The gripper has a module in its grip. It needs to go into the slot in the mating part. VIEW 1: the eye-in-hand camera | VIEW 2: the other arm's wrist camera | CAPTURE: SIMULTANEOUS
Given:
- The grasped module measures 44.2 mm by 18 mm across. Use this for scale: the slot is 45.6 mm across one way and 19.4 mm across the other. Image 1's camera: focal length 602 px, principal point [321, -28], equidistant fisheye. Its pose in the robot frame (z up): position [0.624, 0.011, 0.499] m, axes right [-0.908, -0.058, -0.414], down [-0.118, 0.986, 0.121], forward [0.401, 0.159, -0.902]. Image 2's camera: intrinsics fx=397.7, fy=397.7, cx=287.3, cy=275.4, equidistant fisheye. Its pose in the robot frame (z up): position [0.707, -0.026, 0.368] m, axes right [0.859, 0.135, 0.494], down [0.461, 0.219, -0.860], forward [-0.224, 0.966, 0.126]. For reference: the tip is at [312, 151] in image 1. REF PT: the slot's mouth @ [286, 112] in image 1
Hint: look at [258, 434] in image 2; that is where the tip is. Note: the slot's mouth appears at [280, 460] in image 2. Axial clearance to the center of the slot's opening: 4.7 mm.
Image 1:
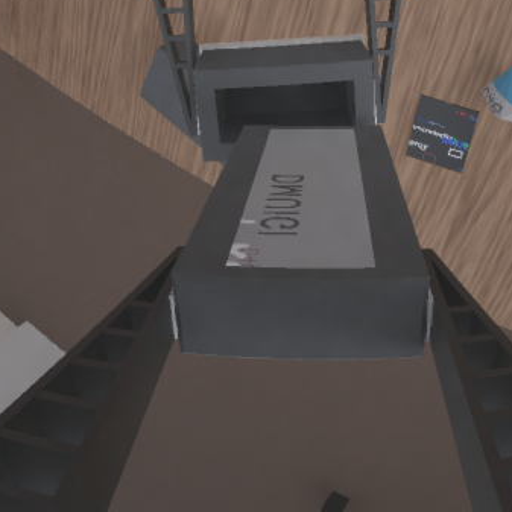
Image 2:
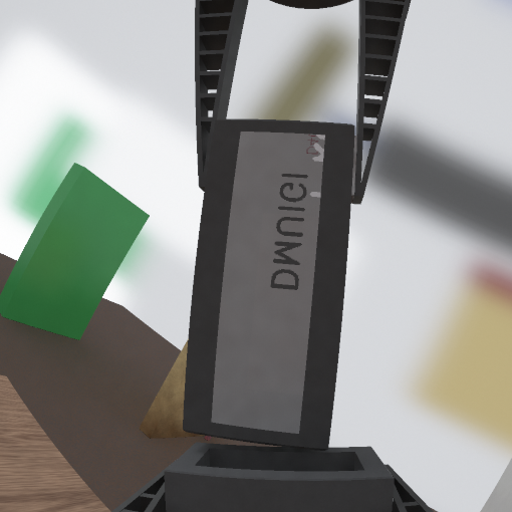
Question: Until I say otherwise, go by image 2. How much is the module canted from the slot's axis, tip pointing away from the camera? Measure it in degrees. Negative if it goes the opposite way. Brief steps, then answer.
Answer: Tip at [258, 434]
50 mm back along its center line: [271, 278]
If it were straight, that would be at [260, 279]
The difference has a component of 2.6 px closer to the camera
At about 0.51 px/mm, that's 2.6 / 0.51 = 5.1 mm
Its back end leans asin(5.1 / 50) = 6° that way, so its tip points farther from the camera
Answer: 6
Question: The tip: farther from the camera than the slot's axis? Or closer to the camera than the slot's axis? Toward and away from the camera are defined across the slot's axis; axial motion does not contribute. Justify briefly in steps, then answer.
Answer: Image 2: tip at [258, 434], slot at [280, 460]
Image 1: tip at [312, 151], slot at [286, 112]
Let g be the gap along the axis, d the offset away from image 2's camera, and s the offset to the right in image 2
s ≈ -6.8 mm
In image 2 it looks 8.2 mm out along the axis: 0.96 g + 0.29 d + 0.01 s = 8.2
In image 1 it looks 13.1 mm out along the axis: 0.34 g + 0.94 d + 0.08 s = 13.1
Solving: g = 4.7 mm, d = 12.8 mm
Answer: farther
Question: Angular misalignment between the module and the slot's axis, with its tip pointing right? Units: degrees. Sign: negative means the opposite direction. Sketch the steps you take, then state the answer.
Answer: Tip at [258, 434]
50 mm back along its center line: [271, 278]
If it were straight, that would be at [260, 279]
The difference has a component of 11.4 px right
At about 3.18 px/mm, that's 11.4 / 3.18 = 3.6 mm
Its back end leans asin(3.6 / 50) = 4° that way, so its tip points left
Answer: -4
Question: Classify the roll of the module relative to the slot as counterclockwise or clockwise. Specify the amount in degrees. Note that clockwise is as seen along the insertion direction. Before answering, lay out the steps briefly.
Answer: Across its tip, its midline runs from [194, 425] to [324, 442]
Matched to the slot, that would run from [193, 426] to [324, 440]
So it's rolled about 3° clockwise
Answer: clockwise, 3°
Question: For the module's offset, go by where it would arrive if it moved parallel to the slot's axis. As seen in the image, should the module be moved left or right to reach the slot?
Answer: Right
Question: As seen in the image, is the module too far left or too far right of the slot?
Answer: Too far left
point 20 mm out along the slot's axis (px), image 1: [287, 135]
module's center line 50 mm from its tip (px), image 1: [308, 213]
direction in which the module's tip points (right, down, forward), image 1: [0.01, -0.02, 1.00]
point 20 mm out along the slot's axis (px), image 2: [281, 393]
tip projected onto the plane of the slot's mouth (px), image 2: [257, 448]
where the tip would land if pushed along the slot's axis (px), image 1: [312, 145]
